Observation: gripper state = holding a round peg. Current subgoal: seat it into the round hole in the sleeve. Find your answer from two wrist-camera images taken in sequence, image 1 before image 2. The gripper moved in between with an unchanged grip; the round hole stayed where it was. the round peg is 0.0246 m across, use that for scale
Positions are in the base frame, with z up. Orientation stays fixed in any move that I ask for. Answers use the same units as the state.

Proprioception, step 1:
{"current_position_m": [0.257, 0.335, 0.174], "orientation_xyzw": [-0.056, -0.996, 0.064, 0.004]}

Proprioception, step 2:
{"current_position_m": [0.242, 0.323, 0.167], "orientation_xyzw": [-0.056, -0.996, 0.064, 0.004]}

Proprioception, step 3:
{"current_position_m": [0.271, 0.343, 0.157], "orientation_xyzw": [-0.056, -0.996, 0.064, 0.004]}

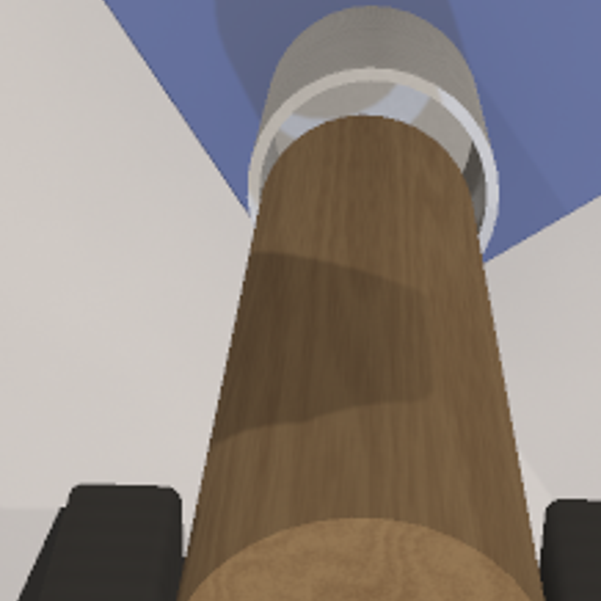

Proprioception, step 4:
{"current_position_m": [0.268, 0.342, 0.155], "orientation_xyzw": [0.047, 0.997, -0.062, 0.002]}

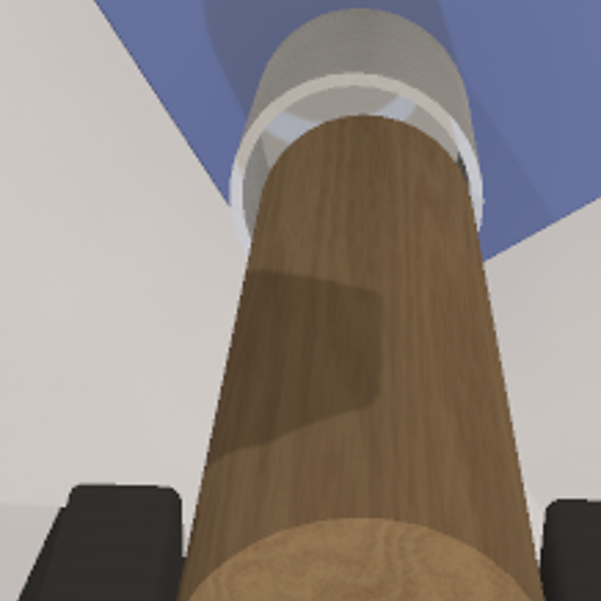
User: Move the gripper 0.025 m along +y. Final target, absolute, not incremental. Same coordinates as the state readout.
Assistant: [0.268, 0.367, 0.155]

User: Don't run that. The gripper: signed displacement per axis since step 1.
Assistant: [0.011, 0.007, -0.019]
